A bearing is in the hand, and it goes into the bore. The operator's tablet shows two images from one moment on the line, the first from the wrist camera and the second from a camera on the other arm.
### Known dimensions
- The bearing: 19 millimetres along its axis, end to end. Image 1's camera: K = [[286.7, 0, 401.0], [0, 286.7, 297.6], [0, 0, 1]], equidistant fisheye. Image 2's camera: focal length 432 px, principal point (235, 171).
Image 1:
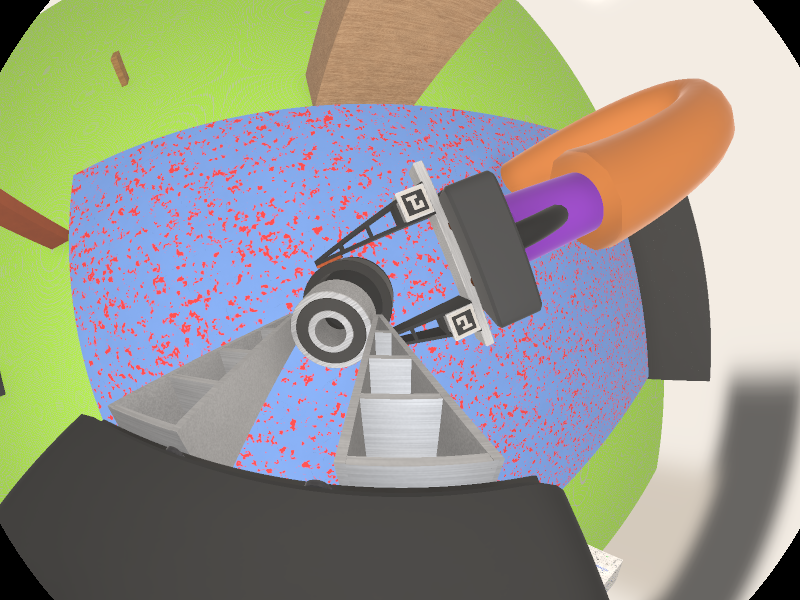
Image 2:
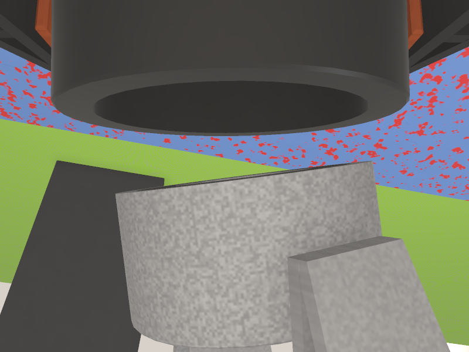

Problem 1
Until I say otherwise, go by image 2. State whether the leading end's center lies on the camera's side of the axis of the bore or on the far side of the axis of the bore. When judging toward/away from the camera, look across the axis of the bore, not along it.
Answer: Far side
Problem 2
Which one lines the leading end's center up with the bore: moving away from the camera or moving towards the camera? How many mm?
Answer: Towards, 3.2 mm
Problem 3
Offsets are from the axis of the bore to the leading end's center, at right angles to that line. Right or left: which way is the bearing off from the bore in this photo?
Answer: It's off to the right.
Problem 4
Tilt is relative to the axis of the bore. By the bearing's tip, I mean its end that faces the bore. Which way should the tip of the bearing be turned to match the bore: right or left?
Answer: Right
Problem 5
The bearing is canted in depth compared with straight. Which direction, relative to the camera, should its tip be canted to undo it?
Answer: Away from the camera
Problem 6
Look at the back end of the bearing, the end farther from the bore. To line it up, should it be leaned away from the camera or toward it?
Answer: Toward it
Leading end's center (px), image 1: (338, 316)
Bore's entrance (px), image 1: (346, 306)
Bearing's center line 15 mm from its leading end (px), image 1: (332, 328)
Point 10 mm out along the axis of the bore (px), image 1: (342, 311)
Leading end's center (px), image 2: (243, 176)
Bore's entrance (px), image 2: (231, 114)
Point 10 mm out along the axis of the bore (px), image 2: (232, 181)
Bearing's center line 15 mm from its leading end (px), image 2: (255, 272)
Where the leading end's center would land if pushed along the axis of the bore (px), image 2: (242, 118)
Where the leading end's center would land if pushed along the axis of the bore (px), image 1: (342, 311)
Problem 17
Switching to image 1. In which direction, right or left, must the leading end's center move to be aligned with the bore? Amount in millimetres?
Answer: Right, 2.2 mm
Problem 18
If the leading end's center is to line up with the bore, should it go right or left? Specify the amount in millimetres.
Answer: Right, 2.2 mm
